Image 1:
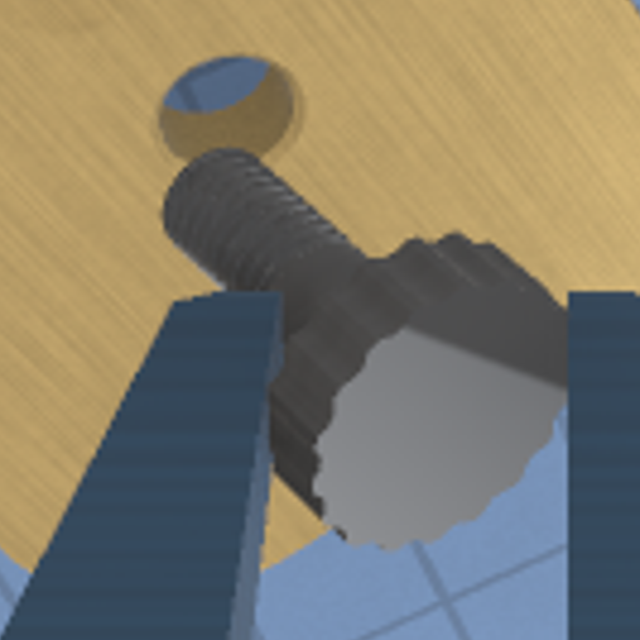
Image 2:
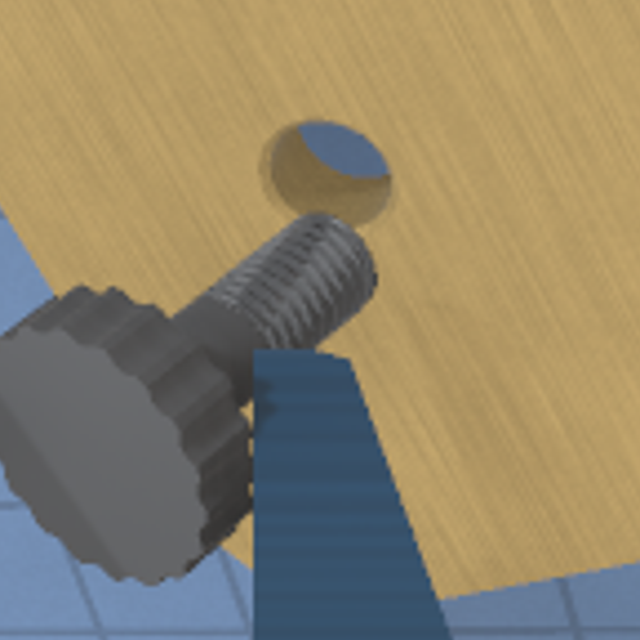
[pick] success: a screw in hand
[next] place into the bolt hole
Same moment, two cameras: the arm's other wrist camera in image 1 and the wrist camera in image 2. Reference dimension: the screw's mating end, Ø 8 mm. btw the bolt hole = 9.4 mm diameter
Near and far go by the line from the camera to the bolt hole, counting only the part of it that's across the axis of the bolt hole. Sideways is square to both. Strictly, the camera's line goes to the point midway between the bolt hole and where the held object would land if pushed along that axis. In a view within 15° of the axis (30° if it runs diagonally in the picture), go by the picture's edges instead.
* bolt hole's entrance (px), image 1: (229, 119)
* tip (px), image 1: (211, 196)
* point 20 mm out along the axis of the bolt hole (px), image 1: (296, 296)
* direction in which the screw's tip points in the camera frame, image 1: [-0.61, -0.47, 0.64]
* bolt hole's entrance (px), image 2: (327, 181)
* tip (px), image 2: (334, 259)
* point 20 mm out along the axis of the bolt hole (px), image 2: (244, 343)
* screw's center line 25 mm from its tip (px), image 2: (107, 443)
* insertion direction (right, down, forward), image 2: [0.30, -0.55, 0.78]
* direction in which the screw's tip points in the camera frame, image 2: [0.60, -0.45, 0.66]
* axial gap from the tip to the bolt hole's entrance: 8.7 mm
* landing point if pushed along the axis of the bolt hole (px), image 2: (367, 192)
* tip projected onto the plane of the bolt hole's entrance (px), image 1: (185, 123)
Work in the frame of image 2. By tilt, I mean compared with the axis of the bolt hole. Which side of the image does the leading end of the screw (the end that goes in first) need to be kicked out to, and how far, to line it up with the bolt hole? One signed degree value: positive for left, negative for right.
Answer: 18°
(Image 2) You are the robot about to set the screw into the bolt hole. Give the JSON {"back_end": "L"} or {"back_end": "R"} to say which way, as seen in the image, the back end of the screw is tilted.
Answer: {"back_end": "L"}
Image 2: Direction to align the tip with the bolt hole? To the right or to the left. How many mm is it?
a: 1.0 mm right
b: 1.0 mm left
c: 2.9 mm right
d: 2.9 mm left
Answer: d
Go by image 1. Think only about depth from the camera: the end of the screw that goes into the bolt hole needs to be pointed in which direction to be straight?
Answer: Away from the camera
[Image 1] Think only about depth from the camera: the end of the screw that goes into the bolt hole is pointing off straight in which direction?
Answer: Toward the camera
